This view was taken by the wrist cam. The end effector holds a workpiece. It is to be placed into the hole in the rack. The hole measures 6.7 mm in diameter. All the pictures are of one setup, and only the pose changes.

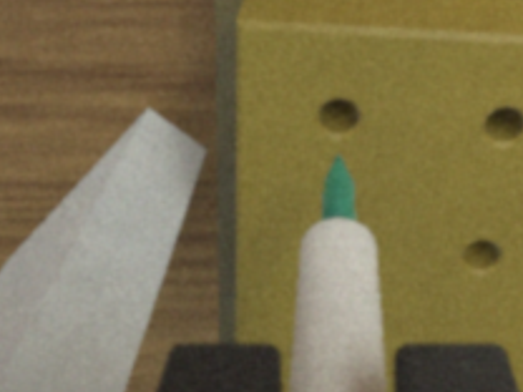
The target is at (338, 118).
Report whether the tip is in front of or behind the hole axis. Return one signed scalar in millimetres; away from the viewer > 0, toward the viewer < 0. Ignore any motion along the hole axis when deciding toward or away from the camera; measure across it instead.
-1
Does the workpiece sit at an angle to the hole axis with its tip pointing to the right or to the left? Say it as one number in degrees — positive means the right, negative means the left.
0
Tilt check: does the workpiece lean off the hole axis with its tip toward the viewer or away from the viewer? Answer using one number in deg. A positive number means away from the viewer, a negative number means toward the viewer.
0

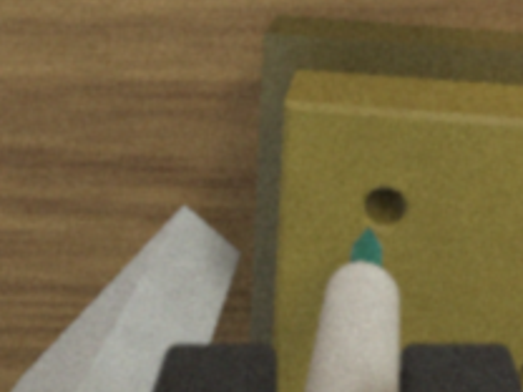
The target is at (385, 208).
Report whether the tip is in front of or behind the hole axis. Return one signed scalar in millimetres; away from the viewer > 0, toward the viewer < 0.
0
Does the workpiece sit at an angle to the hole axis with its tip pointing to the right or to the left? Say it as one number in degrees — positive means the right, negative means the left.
3
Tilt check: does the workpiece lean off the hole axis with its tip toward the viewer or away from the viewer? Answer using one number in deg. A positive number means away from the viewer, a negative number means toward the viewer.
5

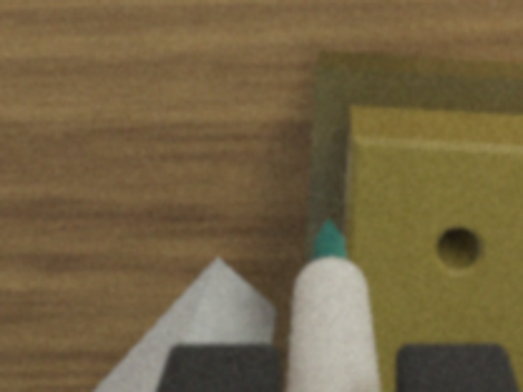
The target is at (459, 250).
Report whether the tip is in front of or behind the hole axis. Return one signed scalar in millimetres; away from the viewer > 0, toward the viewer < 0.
-8
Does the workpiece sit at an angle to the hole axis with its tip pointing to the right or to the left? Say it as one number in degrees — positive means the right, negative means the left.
-1
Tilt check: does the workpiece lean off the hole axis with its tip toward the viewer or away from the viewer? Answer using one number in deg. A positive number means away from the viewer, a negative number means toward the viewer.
-2

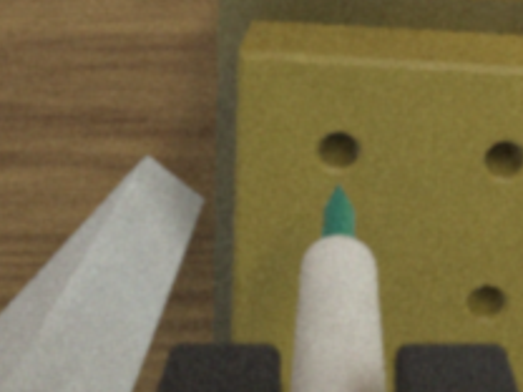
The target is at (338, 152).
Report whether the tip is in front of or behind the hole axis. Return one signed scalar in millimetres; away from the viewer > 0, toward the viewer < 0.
0
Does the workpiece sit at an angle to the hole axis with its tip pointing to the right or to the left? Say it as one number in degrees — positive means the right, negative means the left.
0
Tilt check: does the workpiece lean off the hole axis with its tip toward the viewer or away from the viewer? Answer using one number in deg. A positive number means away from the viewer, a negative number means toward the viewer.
0
